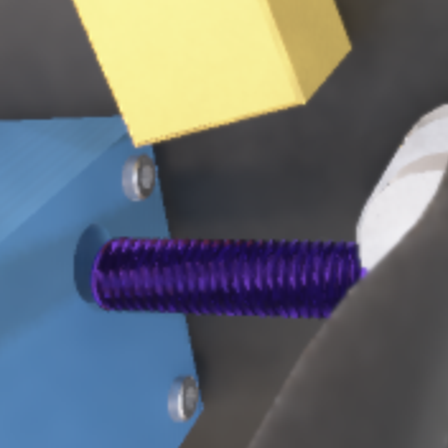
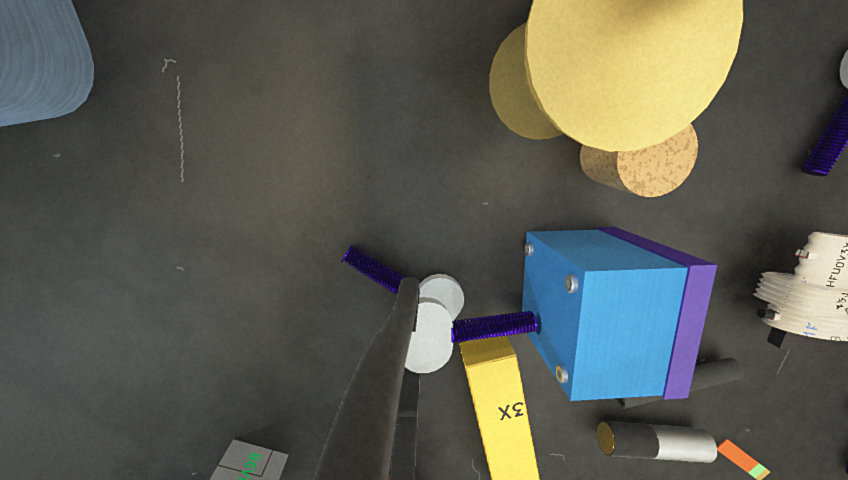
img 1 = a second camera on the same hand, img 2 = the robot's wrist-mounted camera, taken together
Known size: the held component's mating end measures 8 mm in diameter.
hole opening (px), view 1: [94, 262]
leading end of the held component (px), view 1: [111, 273]
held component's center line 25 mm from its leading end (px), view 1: [323, 279]
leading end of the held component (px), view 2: [532, 321]
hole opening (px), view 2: [537, 322]
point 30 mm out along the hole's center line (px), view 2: [456, 326]
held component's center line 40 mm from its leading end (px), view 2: [425, 335]
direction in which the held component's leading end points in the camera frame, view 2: [0.98, -0.08, 0.18]
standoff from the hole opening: 2.1 mm
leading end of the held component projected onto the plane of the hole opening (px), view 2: [538, 321]
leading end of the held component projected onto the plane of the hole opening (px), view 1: [92, 274]
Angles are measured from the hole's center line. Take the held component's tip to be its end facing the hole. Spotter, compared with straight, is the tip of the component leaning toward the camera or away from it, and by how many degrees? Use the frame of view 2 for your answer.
Away from the camera, 6°
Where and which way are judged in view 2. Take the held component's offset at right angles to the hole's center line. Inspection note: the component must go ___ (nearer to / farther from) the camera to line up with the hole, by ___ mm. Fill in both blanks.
Farther from, 1.1 mm
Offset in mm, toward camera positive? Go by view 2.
1.1 mm
